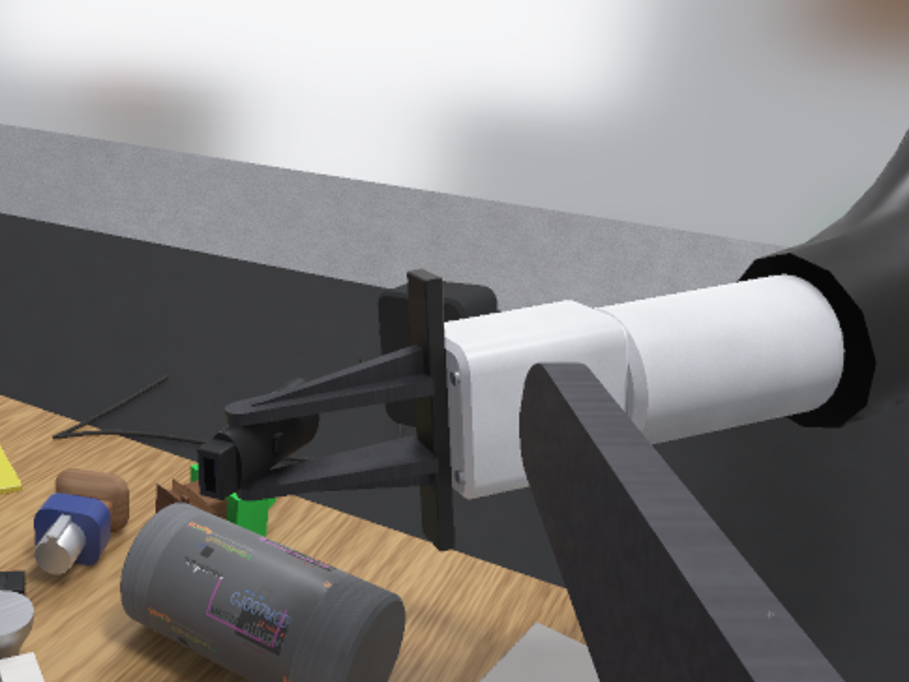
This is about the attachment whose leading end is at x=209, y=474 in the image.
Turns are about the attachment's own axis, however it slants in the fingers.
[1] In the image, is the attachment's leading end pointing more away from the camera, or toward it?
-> Toward
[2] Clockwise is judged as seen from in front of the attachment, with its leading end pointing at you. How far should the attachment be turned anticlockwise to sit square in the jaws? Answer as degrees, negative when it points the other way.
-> +4
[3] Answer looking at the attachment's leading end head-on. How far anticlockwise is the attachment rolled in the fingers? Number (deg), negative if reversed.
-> -4
